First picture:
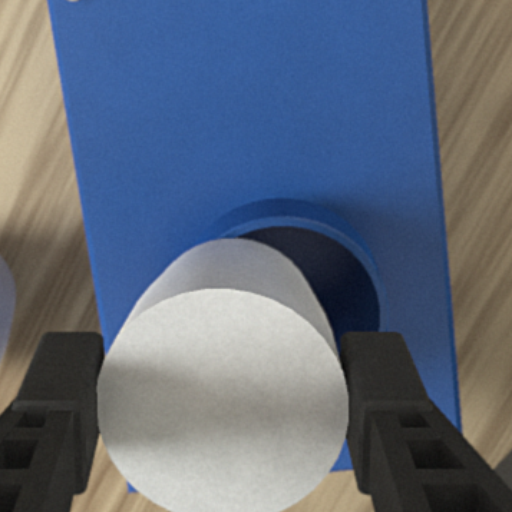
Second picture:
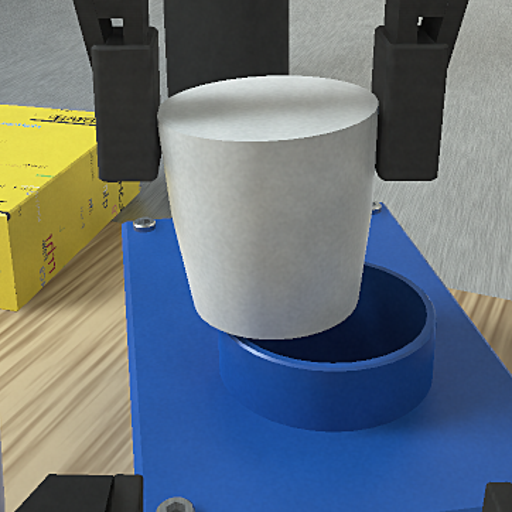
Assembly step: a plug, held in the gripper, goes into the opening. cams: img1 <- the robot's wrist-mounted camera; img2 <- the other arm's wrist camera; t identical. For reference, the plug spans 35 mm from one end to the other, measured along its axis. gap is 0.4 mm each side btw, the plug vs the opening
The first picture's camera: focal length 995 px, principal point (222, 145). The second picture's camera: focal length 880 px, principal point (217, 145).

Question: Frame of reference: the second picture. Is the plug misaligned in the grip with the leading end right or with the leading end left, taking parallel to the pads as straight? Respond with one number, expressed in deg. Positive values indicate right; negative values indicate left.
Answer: 3

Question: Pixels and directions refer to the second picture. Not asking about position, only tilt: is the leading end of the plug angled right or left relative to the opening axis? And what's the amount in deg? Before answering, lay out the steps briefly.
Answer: Leading end at (275, 295)
30 mm back along its center line: (267, 131)
If it were straight, that would be at (275, 132)
The difference has a component of 7.5 px left
At about 6.18 px/mm, that's 7.5 / 6.18 = 1.2 mm
Its rear end leans asin(1.2 / 30) = 2° that way, so its leading end points right
Answer: 2° right

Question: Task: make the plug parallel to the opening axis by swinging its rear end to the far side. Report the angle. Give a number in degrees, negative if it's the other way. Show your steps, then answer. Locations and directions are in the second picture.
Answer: If it were straight, the plug would be seen about 60° from end-on
It's seen about 61° from end-on
Its rear end leans 61 - 60 = 1° to the far side, so its leading end points to the near side
Answer: -1
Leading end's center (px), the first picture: (233, 316)
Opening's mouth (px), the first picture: (282, 318)
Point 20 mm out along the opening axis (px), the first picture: (287, 369)
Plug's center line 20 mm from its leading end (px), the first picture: (227, 364)
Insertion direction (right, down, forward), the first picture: [0.02, -0.22, 0.97]
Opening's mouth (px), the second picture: (325, 305)
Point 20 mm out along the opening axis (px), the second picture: (327, 199)
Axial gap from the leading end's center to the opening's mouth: 1.7 mm
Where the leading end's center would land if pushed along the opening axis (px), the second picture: (275, 303)
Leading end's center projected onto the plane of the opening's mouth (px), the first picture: (233, 312)

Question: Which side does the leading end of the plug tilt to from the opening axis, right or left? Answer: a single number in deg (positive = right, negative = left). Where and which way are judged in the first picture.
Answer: 2

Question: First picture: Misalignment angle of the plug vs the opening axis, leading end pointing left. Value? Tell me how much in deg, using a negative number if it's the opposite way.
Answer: -2
